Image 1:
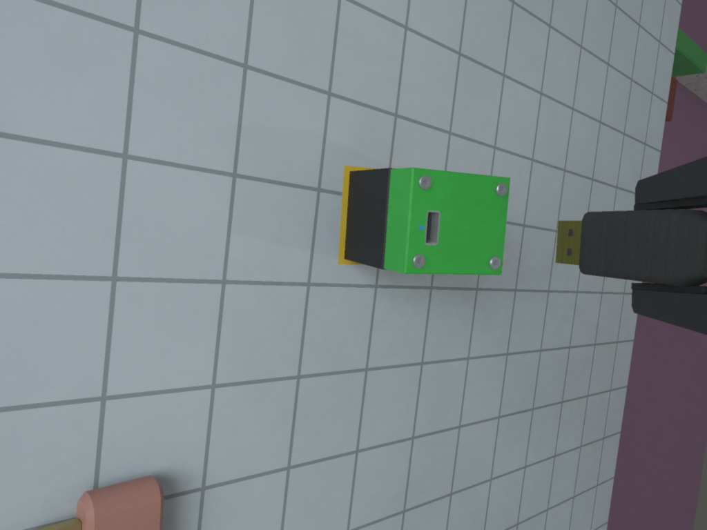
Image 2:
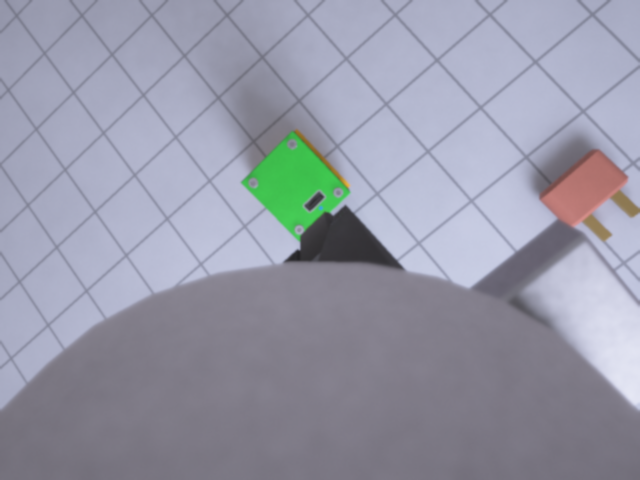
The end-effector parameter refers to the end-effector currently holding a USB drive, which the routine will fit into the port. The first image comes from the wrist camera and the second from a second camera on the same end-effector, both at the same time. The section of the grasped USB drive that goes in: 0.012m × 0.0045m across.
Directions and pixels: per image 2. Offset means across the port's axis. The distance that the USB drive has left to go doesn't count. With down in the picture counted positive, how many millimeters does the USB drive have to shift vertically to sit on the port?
-1.9 mm

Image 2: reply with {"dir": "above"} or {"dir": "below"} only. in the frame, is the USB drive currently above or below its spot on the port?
{"dir": "below"}

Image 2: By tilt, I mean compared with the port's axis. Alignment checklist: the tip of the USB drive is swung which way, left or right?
left

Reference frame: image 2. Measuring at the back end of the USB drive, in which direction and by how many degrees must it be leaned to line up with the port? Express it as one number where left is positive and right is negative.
+2°

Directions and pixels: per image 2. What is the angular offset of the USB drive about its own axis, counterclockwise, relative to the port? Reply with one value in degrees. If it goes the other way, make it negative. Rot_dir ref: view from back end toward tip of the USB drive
0

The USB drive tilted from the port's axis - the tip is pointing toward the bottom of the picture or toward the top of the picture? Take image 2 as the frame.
Up
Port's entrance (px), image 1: (432,227)
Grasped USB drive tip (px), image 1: (562,242)
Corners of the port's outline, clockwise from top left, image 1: (428,211), (439,212), (436,243), (425,243)
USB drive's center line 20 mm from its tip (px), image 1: (616,244)
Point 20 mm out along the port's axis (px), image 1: (461,230)
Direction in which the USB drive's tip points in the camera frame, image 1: [-0.31, -0.07, 0.95]
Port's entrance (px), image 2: (314,201)
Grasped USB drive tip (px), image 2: (318,223)
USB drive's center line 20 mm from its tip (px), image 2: (321,237)
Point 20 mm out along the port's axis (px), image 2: (314,205)
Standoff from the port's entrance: 73.4 mm
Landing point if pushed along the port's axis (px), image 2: (317,204)
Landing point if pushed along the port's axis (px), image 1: (426,227)
